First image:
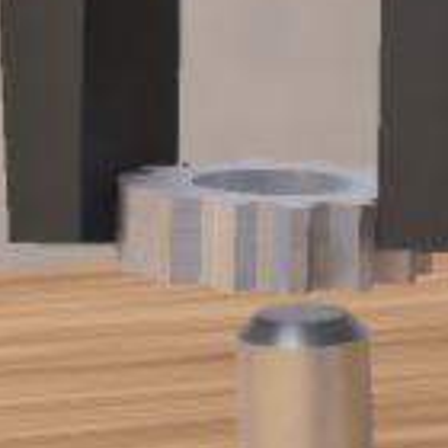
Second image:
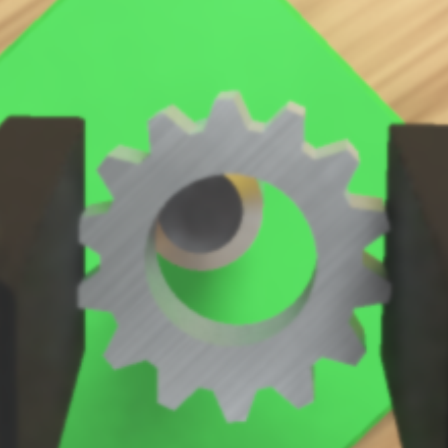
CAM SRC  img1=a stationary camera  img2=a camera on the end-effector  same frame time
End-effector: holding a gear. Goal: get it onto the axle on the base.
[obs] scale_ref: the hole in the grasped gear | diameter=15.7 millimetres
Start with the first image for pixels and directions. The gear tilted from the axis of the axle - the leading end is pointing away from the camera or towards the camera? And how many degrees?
1° towards
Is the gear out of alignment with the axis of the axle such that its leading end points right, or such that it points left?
left
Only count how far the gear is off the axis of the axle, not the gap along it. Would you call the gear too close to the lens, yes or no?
No
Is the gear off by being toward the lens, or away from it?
Away from the lens, 4 mm.
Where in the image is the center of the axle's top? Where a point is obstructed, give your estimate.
[302, 312]
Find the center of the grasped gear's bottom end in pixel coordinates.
[273, 266]
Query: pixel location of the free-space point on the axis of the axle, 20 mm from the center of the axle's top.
[295, 99]
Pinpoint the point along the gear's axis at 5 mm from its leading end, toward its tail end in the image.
[274, 213]
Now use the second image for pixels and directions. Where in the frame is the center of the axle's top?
[200, 210]
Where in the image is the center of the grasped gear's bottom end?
[236, 243]
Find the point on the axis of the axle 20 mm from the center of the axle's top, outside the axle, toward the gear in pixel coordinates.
[189, 240]
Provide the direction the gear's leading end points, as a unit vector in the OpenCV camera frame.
[0.09, -0.01, 1.00]
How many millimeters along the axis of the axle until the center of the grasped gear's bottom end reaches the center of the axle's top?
4 mm
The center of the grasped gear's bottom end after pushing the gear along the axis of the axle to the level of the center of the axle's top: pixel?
[236, 237]
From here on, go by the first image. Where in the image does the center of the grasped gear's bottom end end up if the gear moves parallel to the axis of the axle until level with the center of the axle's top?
[274, 304]
